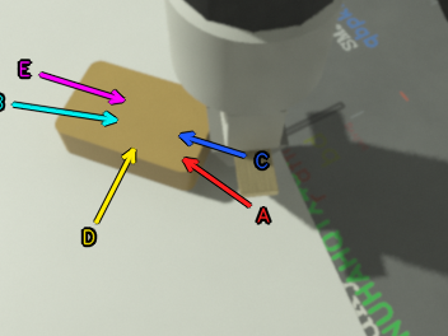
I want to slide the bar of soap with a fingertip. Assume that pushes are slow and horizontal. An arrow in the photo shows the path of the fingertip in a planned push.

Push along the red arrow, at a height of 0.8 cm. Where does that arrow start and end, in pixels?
From (249, 205) to (185, 160)

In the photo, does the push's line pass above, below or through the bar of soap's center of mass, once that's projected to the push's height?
Through it

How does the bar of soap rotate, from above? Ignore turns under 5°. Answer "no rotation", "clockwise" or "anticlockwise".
no rotation
